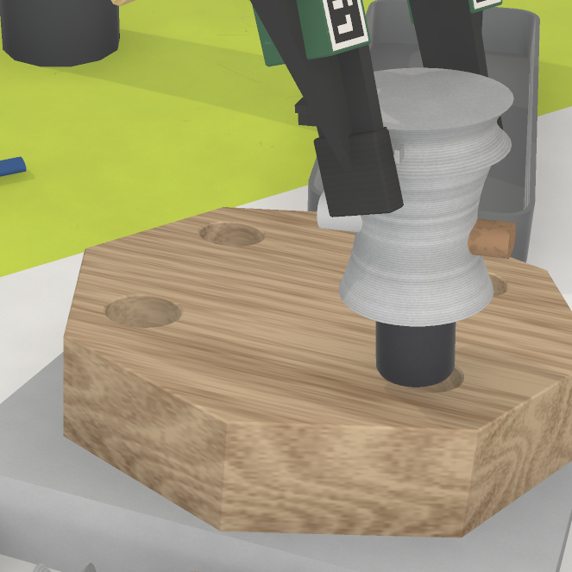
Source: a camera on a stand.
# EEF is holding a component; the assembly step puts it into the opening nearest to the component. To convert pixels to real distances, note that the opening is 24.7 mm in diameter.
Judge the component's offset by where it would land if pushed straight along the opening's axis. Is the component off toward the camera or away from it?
toward

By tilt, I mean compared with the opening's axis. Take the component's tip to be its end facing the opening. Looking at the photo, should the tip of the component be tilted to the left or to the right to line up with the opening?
To the left.

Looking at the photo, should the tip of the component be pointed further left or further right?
It should be pointed further left.

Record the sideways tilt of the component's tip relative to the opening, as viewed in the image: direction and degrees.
Right, 6°

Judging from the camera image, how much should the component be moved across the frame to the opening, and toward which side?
2.3 mm toward the right

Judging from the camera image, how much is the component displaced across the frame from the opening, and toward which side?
2.3 mm toward the left

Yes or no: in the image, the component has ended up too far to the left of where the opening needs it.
Yes

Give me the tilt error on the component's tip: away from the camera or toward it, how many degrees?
Away from the camera, 4°

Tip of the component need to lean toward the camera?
Yes

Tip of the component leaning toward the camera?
No
